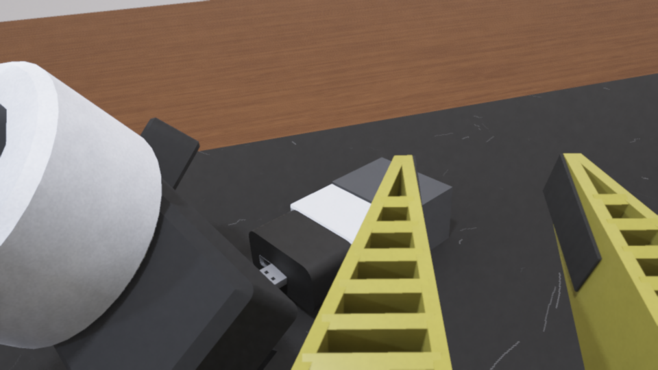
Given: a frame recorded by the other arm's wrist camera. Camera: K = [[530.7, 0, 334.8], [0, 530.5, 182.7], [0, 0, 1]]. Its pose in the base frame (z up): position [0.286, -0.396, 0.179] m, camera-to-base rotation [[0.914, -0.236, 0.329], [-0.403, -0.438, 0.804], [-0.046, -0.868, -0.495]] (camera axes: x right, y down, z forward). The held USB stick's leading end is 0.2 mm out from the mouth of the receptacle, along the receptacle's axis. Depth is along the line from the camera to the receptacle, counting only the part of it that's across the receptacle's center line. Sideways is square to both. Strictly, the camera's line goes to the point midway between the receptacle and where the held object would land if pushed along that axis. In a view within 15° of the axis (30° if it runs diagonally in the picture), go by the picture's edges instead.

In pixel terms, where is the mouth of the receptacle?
(267, 265)
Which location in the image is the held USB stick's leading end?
(279, 273)
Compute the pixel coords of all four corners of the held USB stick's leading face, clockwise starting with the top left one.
(271, 263), (287, 277), (287, 283), (272, 269)
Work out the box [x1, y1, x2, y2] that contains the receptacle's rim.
[259, 255, 276, 275]
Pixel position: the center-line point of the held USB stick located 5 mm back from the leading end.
(271, 278)
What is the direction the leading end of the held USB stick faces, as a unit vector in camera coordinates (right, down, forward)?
[0.74, -0.36, 0.57]
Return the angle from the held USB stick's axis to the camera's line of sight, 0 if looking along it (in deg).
65
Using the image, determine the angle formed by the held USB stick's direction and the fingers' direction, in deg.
52
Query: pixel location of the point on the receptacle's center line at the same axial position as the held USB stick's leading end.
(267, 265)
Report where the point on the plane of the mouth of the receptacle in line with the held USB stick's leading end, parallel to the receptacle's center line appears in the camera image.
(279, 273)
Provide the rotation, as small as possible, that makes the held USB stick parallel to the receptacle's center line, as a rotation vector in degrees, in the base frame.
[0, 0, 0]
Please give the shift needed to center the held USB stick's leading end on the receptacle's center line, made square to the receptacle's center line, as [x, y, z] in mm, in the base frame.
[-3.2, 9.4, -0.7]
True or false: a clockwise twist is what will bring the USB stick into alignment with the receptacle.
False
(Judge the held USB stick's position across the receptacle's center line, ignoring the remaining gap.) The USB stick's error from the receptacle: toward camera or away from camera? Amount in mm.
Toward camera, 7.7 mm.
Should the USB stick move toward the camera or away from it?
away
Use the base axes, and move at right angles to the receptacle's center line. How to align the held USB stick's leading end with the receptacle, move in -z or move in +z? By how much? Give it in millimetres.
0.7 mm -z
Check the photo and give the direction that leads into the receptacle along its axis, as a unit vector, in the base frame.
[0.95, 0.32, 0.00]
